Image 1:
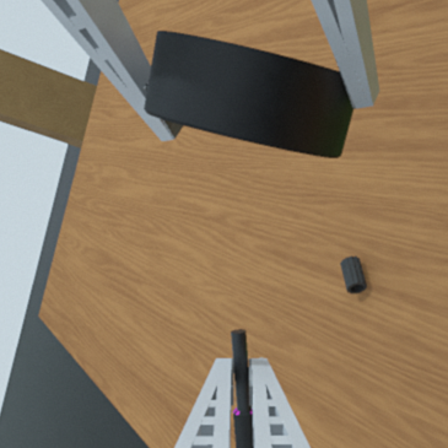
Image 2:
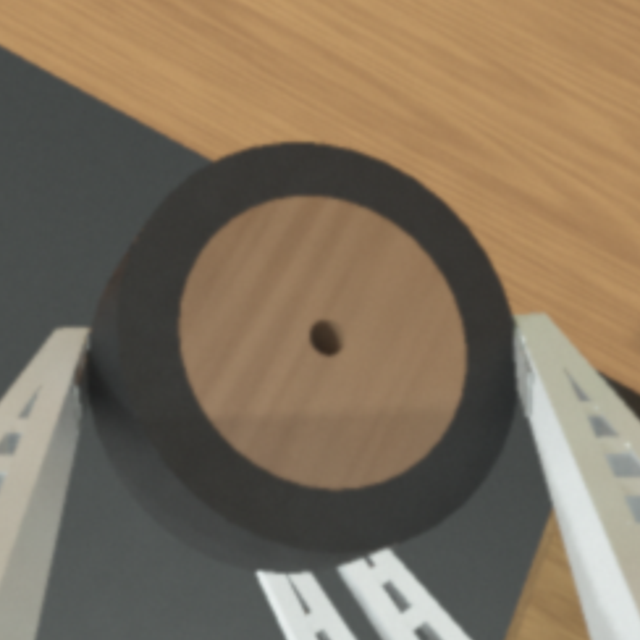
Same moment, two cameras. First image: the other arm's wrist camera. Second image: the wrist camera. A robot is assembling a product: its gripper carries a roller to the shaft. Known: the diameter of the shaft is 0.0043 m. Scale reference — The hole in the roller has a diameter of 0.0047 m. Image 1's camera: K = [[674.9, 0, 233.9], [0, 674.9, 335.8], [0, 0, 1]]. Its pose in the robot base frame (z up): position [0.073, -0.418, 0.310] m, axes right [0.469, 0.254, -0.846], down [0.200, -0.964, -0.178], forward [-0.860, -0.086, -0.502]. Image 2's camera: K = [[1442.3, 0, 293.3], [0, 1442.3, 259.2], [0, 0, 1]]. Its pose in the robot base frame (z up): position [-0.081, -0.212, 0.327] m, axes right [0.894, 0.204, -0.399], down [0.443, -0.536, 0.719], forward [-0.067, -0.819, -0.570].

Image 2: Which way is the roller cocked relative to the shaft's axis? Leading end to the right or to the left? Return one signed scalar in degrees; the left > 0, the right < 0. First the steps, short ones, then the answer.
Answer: Leading end at (278, 377)
10 mm back along its center line: (302, 358)
If it were straight, that would be at (280, 366)
The difference has a component of 21.7 px to the right
At about 7.75 px/mm, that's 21.7 / 7.75 = 2.8 mm
Its tail end leans asin(2.8 / 10) = 16° that way, so its leading end points to the left
=> 16
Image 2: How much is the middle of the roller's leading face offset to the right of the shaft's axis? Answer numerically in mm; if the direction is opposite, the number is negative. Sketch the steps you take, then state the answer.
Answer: Leading end at (278, 377), shaft at (258, 463)
Gap along the axis ≈ 52.0 mm
Pushed straight on, it lands at (268, 424)
Its miss has a component of 9.6 px to the right
Scale that way ≈ 5.89 px/mm
Offset = 9.6 / 5.89 = 1.6 mm
=> 1.6
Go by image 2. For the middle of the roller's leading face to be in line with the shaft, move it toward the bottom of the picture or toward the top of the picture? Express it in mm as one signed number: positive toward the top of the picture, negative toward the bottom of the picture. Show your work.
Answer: Leading end at (278, 377), shaft at (258, 463)
Gap along the axis ≈ 52.0 mm
Pushed straight on, it lands at (268, 424)
Its miss has a component of 38.7 px toward the top of the picture
Scale that way ≈ 5.9 px/mm
Offset = 38.7 / 5.9 = 6.6 mm
=> -6.6
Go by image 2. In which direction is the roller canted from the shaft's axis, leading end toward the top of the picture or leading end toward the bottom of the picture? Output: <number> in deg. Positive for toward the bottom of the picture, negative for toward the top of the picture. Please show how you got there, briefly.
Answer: Leading end at (278, 377)
10 mm back along its center line: (302, 358)
If it were straight, that would be at (280, 366)
The difference has a component of 8.7 px toward the top of the picture
At about 7.67 px/mm, that's 8.7 / 7.67 = 1.1 mm
Its tail end leans asin(1.1 / 10) = 6° that way, so its leading end points toward the bottom of the picture
=> 6
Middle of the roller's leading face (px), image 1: (242, 135)
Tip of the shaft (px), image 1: (238, 331)
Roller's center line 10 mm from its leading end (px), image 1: (251, 95)
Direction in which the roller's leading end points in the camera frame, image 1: [-0.22, 0.92, 0.33]
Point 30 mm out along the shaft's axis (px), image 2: (262, 444)
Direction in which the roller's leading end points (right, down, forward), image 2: [-0.32, 0.33, 0.89]
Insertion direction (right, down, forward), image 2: [-0.04, 0.23, 0.97]
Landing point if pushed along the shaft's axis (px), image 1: (256, 325)
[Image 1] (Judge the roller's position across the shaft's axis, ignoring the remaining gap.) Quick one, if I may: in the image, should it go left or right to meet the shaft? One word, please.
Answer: left
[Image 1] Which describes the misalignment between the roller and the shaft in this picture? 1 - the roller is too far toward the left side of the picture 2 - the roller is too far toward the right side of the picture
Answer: 2
